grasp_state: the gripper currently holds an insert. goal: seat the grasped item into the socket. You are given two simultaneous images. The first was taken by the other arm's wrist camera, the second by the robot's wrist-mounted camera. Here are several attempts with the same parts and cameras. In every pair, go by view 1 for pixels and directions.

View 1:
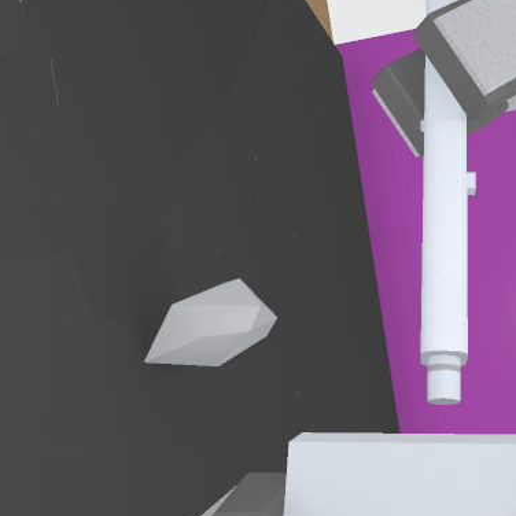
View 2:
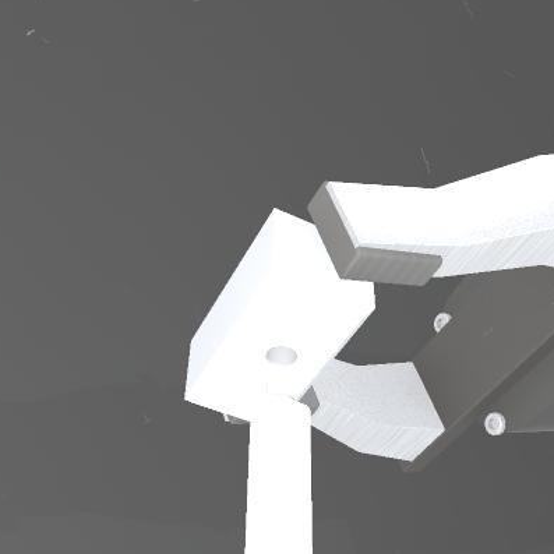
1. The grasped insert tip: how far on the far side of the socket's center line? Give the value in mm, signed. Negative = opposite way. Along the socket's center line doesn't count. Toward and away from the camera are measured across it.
0.1

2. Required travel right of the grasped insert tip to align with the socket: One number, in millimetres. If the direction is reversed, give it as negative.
-0.2

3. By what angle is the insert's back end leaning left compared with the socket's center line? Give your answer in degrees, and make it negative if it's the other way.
0
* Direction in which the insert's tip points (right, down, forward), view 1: [-0.01, 0.93, -0.38]

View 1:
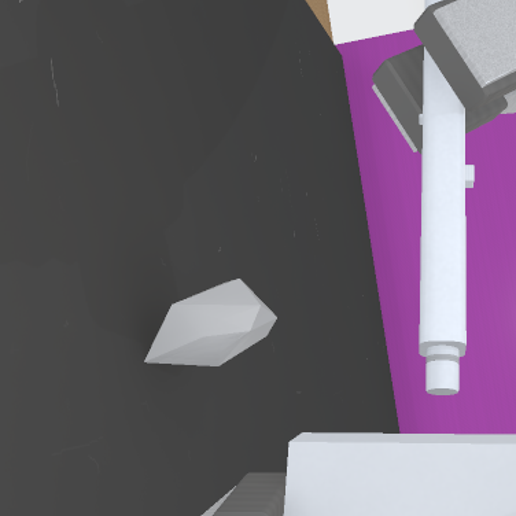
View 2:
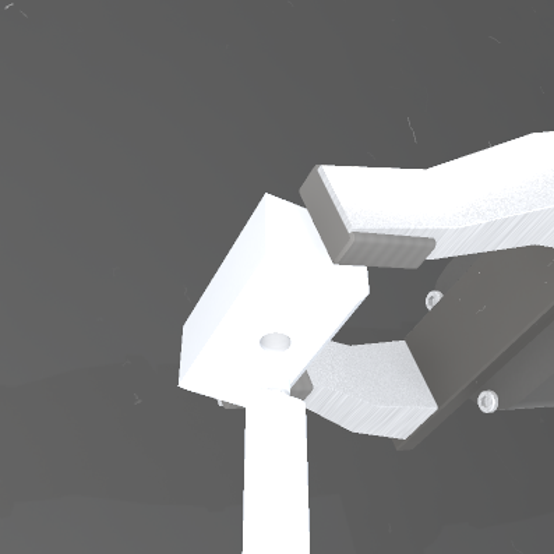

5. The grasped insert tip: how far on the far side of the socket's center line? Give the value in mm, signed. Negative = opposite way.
0.0

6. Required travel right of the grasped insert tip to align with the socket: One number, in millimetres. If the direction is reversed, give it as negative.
0.0

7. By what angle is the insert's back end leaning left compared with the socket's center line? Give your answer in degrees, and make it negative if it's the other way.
0
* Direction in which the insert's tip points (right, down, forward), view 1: [-0.01, 0.92, -0.39]

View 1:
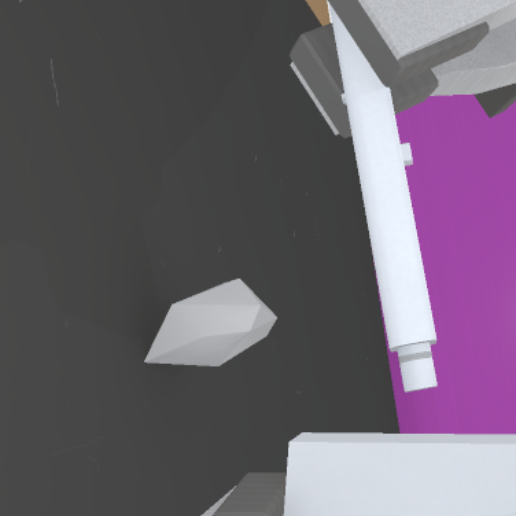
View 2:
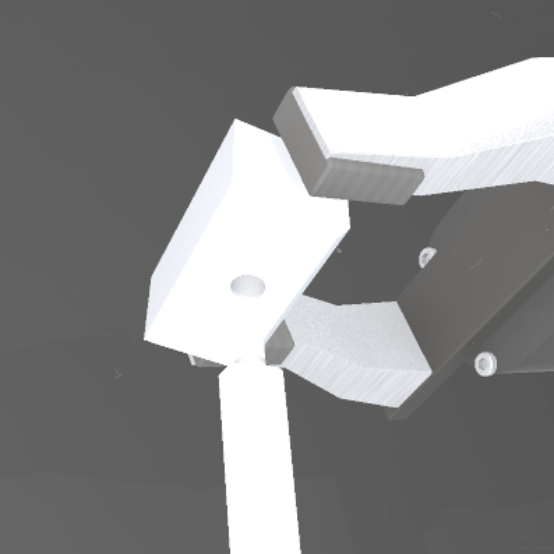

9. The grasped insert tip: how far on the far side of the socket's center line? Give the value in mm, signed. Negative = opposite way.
-1.5

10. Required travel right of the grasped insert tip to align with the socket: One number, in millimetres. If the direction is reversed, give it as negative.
2.9

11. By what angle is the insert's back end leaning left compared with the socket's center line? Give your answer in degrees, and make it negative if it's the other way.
11
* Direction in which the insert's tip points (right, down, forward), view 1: [0.18, 0.96, -0.20]

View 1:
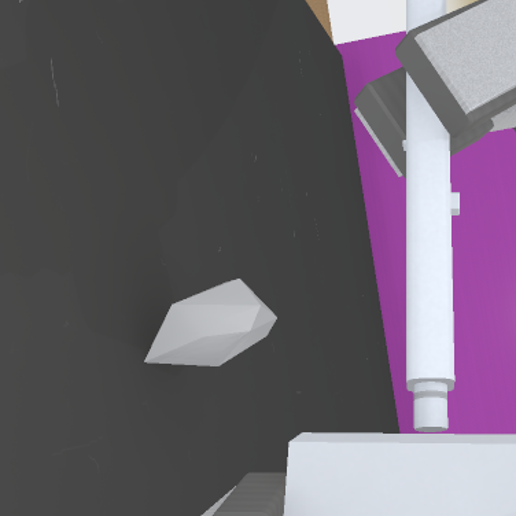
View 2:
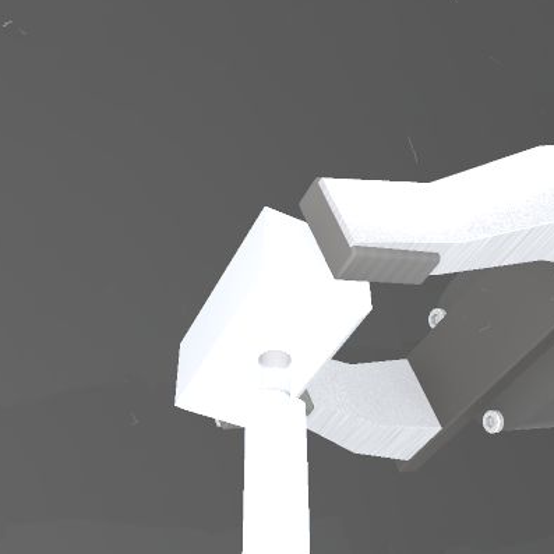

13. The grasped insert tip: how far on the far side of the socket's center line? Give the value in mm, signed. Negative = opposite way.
-0.9

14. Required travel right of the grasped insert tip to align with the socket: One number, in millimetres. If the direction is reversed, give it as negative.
1.5

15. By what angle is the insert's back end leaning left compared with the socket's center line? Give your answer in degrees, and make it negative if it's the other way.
1
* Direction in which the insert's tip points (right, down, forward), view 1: [0.01, 0.93, -0.38]

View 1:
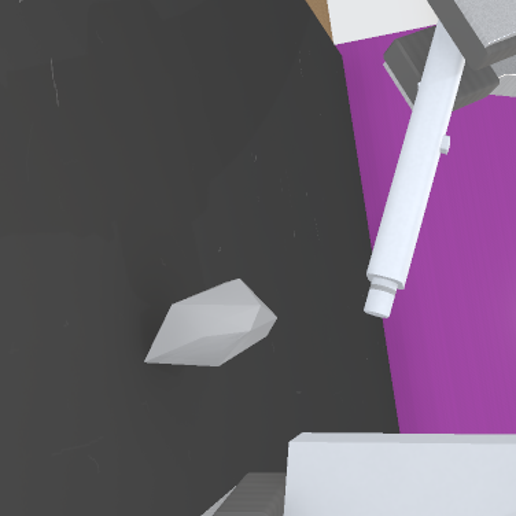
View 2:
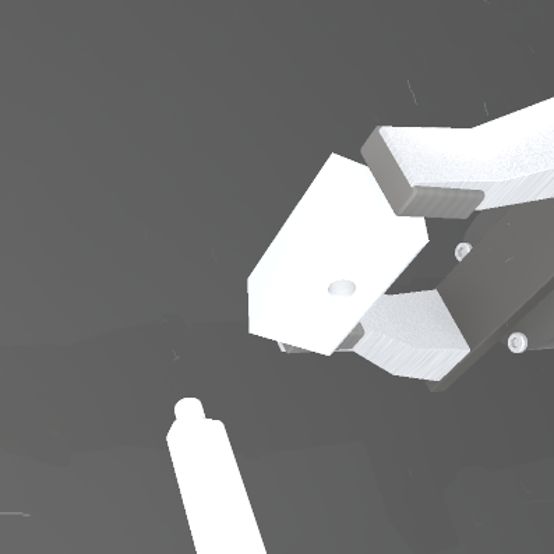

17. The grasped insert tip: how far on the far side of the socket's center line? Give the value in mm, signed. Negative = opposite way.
26.0

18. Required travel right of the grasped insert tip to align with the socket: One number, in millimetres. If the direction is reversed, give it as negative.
10.5

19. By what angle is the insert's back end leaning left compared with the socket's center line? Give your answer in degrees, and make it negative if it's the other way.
-14
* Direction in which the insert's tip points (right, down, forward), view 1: [-0.25, 0.94, -0.24]

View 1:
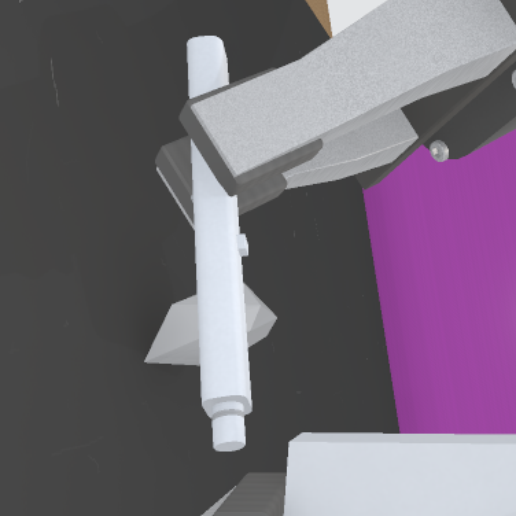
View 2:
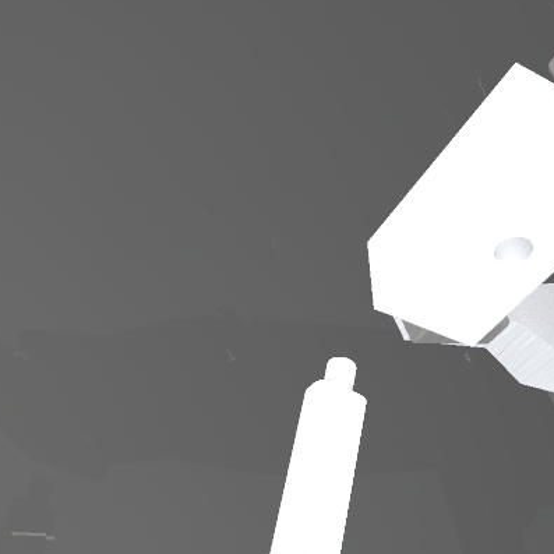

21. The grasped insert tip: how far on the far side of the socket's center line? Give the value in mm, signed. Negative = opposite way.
11.7

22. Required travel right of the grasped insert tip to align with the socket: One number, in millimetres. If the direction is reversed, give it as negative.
29.7

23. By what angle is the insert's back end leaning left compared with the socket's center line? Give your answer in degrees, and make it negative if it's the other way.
9
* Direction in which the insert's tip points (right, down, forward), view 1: [0.17, 0.85, -0.50]
